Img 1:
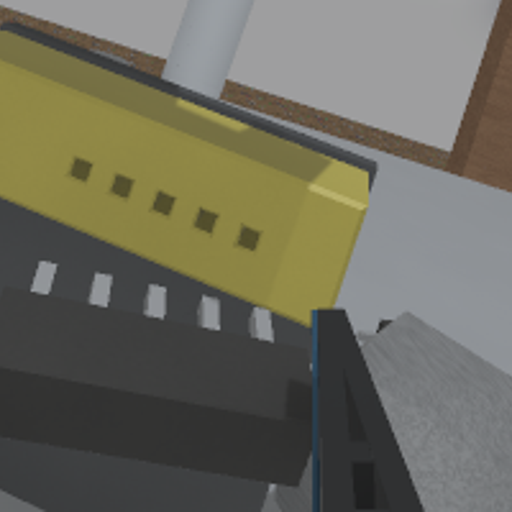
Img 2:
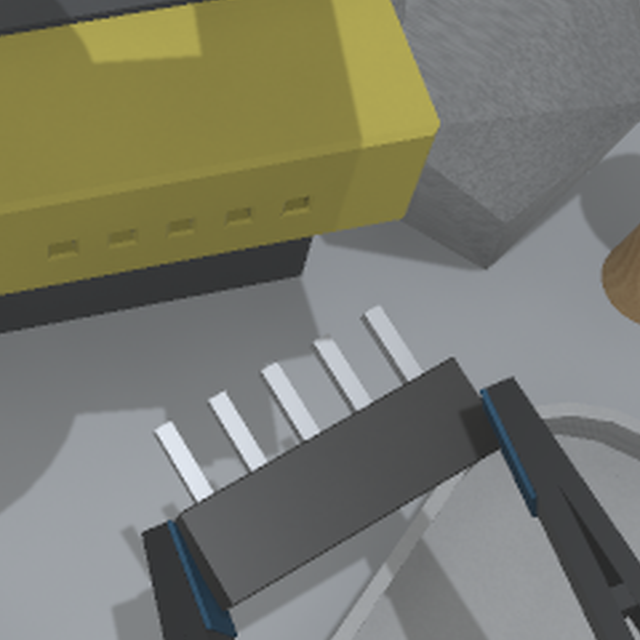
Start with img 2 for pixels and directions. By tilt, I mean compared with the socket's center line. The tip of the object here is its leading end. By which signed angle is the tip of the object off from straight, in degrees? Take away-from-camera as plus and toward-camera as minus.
-15°
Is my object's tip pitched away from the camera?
No.
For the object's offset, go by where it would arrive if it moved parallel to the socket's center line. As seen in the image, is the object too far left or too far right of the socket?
Too far right
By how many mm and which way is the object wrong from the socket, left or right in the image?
5 mm right
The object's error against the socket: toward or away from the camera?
Away
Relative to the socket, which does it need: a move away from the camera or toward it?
toward
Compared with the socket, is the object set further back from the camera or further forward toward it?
Further back
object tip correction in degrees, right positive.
15
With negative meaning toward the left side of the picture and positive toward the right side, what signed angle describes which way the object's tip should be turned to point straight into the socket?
+15°
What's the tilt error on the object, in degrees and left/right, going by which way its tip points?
15° left
